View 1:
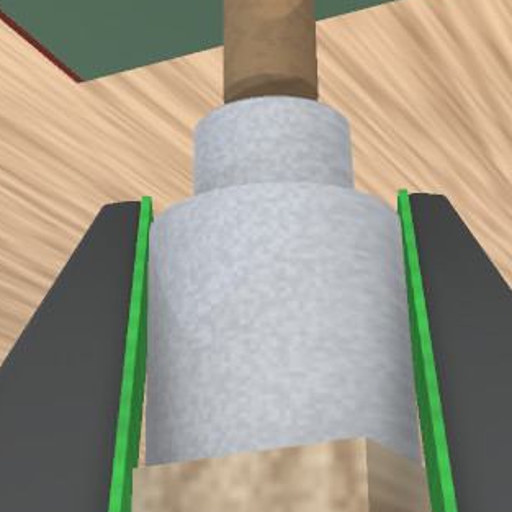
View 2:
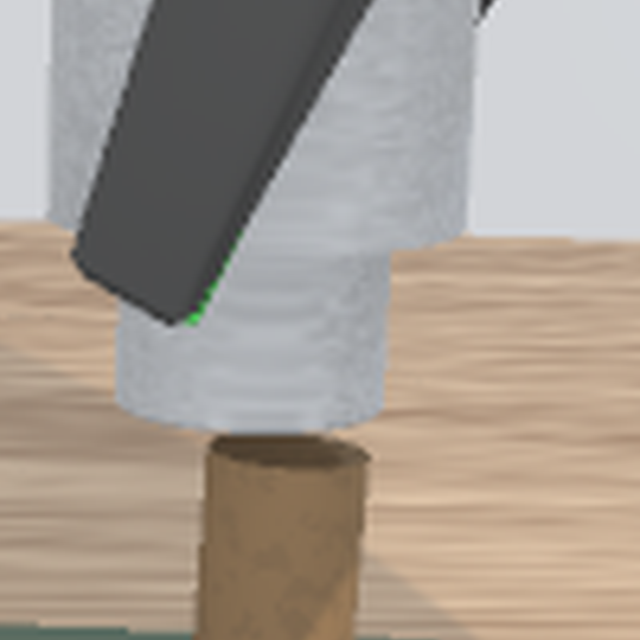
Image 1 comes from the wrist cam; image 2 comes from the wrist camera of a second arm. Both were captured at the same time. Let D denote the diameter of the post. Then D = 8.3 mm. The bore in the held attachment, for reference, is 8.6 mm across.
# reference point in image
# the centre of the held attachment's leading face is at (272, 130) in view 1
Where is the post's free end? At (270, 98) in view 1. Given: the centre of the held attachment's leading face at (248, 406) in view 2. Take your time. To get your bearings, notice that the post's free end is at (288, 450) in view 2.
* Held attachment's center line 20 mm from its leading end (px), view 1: (280, 354)
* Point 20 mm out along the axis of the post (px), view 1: (276, 318)
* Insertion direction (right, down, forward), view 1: [-0.04, -0.87, 0.49]
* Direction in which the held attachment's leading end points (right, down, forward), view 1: [-0.05, -0.89, 0.46]
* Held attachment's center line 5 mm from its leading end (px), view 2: (252, 309)
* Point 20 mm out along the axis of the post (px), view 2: (319, 55)
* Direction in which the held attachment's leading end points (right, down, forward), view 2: [-0.02, 0.95, 0.30]
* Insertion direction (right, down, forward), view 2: [-0.06, 0.95, 0.30]
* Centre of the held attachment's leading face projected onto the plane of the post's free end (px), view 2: (245, 444)
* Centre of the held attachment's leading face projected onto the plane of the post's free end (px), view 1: (271, 110)

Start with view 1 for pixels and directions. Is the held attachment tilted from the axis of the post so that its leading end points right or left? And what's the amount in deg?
1 degree left

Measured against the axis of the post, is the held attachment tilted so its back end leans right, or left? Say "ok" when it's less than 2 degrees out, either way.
ok

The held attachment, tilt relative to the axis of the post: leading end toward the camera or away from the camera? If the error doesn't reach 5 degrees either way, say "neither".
neither

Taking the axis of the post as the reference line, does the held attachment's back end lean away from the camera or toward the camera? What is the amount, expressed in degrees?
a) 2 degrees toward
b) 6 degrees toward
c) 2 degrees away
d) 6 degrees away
c

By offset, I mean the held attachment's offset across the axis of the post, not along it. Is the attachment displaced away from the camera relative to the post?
Yes
